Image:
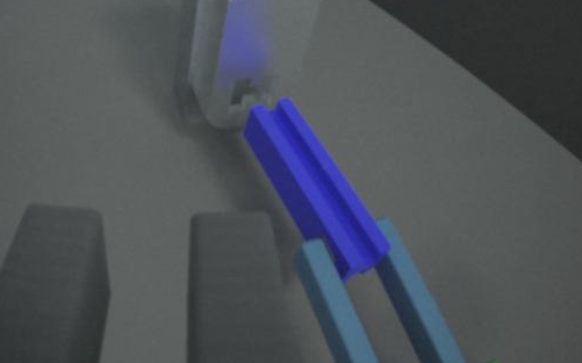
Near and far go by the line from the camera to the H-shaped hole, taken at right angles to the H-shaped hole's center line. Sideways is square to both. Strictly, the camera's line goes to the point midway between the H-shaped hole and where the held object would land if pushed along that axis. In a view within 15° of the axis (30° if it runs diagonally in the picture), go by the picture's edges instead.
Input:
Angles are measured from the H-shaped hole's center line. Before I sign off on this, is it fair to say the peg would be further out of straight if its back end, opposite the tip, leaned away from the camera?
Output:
Yes
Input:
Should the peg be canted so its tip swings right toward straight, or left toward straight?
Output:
Right
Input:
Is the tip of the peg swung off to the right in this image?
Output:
No.
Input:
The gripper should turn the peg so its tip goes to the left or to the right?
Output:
So the tip goes to the right.
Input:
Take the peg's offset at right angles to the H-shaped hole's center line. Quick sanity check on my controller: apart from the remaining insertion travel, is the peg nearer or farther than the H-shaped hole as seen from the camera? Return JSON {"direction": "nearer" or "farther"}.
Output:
{"direction": "farther"}
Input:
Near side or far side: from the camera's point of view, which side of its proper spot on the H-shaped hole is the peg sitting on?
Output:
Far side
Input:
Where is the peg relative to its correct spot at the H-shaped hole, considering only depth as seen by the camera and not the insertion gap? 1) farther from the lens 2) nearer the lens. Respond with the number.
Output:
1
